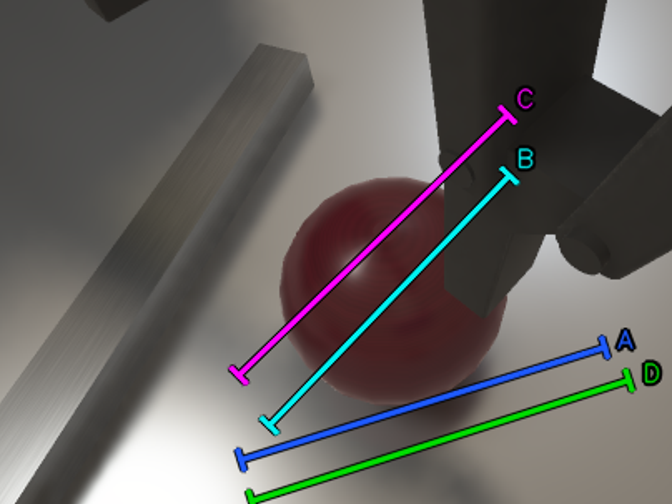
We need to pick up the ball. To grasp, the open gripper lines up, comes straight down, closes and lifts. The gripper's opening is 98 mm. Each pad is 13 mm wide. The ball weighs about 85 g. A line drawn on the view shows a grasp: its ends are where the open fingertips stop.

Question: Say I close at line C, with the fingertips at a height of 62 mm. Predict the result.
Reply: It slips out of the fingers as they lift.
